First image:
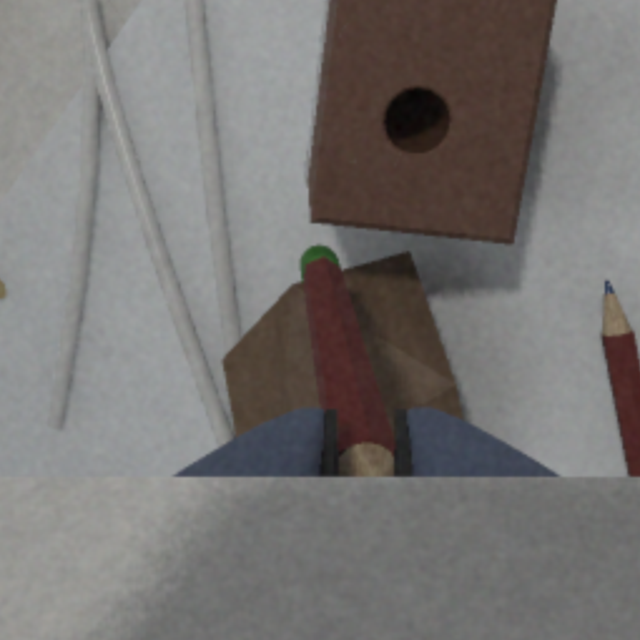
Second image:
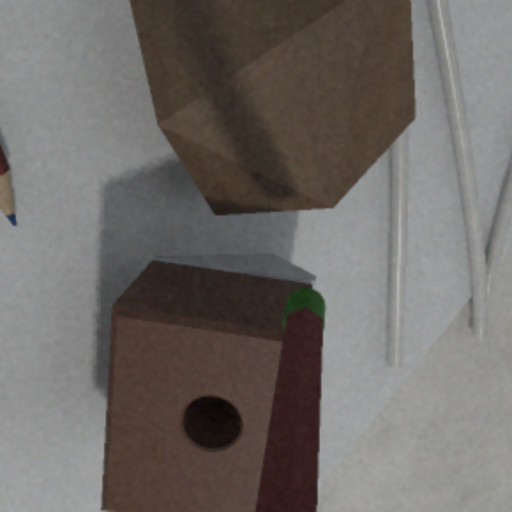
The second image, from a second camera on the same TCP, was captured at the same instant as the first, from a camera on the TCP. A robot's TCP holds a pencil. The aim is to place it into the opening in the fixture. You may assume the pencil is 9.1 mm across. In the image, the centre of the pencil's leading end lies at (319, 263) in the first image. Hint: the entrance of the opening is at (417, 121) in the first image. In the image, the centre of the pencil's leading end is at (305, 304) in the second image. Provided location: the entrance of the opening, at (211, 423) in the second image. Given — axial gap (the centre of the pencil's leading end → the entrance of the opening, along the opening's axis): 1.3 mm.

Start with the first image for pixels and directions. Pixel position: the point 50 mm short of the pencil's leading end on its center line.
(333, 326)
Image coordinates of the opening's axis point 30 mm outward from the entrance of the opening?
(436, 145)
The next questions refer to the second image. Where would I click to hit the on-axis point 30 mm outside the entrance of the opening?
(191, 490)
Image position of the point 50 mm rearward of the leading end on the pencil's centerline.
(294, 419)
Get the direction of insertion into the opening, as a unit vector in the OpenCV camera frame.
[0.09, -0.38, 0.92]
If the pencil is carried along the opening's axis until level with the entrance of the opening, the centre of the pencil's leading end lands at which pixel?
(305, 302)
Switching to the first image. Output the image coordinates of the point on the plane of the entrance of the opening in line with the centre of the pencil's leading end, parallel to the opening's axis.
(318, 261)
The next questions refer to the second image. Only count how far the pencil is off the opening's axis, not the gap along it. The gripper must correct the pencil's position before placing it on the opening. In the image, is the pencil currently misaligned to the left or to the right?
To the right
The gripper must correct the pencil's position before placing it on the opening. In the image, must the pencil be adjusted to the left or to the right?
To the left
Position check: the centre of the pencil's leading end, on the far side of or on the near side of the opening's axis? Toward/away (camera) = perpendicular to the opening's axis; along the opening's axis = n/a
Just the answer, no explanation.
Near side
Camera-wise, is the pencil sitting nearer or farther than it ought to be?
nearer
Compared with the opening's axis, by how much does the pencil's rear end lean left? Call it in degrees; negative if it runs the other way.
+1
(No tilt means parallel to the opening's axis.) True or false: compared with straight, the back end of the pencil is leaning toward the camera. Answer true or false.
false
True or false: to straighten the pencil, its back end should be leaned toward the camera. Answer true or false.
true
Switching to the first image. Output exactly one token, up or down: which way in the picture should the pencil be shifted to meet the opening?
up
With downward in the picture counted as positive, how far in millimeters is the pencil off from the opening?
+33 mm
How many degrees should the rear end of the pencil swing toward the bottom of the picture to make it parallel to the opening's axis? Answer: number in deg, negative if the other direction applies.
+4
